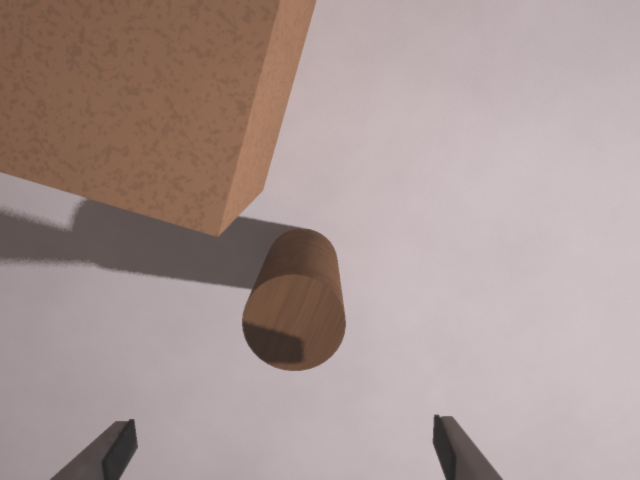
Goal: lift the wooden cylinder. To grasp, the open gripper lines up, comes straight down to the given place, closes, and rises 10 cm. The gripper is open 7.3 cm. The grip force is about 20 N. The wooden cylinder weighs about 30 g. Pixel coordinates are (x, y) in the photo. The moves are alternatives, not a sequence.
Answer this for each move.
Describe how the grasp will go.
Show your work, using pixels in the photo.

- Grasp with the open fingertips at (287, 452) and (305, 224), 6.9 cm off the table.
Way in: clear.
Between the pads: nothing. They close 0.5 cm short of it.
Answer: The fingers miss it, and close on air.

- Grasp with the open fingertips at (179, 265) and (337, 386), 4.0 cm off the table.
Way in: clear.
The fingers overlap it by 2.5 cm from their tips.
They meet a corner or a slope.
That's too steep for friction to hold.
Answer: It slips out as the fingers close.
